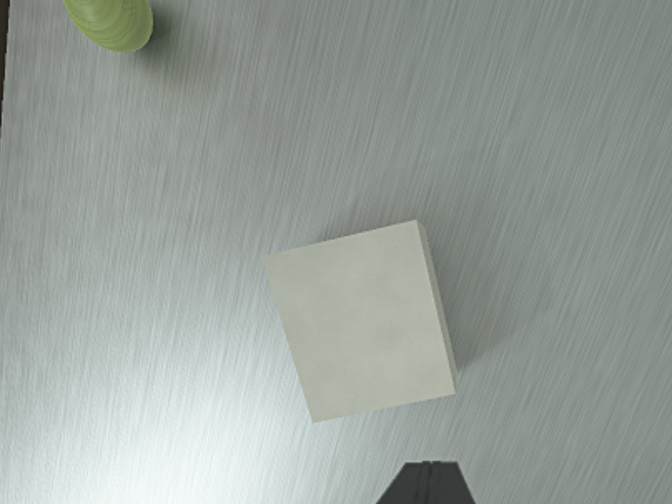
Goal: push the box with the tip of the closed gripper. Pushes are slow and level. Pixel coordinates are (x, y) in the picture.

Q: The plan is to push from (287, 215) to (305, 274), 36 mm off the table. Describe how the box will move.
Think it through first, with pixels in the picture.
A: In the picture, it goes mostly down.
The center of mass is at (370, 321).
The push's line passes left of the center of mass.
Pushing down, left of the center of mass, turns it counterclockwise.
Answer: It slides, and turns counterclockwise by about 10° (seen from above).
